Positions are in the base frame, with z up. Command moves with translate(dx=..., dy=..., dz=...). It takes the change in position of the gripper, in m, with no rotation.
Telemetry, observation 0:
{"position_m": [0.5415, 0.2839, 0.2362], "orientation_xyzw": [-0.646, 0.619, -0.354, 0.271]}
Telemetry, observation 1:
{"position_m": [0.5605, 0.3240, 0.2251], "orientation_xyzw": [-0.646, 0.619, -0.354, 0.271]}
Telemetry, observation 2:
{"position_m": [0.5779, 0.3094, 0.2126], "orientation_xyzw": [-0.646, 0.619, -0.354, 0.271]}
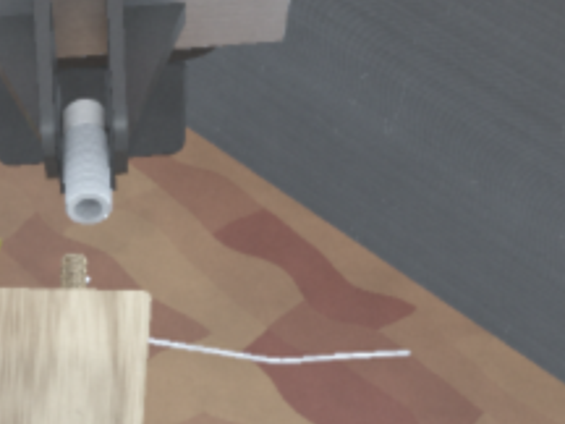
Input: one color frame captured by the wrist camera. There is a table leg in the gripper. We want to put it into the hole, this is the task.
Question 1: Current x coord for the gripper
0.5779

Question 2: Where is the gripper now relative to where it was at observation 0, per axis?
[0.0364, 0.0255, -0.0236]

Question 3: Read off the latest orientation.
[-0.646, 0.619, -0.354, 0.271]
